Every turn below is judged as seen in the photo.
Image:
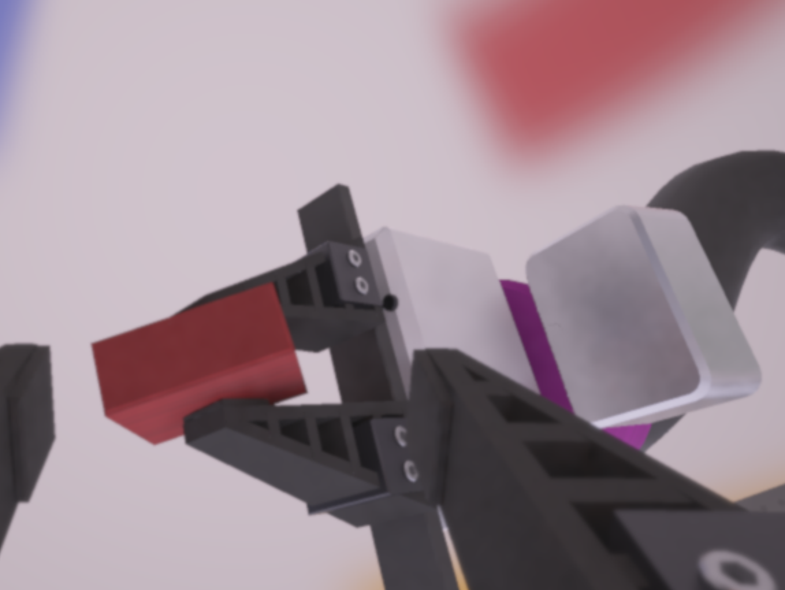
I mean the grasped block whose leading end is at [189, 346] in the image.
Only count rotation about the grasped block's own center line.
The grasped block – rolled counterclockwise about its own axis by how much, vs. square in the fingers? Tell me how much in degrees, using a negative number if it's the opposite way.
+6.9
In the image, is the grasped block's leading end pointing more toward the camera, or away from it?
Toward
